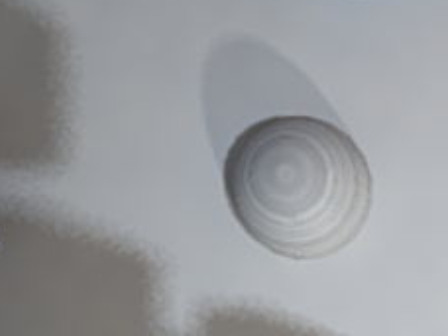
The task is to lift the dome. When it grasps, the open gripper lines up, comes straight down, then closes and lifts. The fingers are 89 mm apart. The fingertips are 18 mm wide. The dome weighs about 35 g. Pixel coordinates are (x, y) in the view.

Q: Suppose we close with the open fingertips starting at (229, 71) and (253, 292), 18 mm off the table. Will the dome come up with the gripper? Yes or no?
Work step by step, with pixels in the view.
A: Way in: clear.
The fingers overlap it by 9 mm from their tips.
They meet a corner or a slope.
That's too steep for friction to hold.
Answer: No
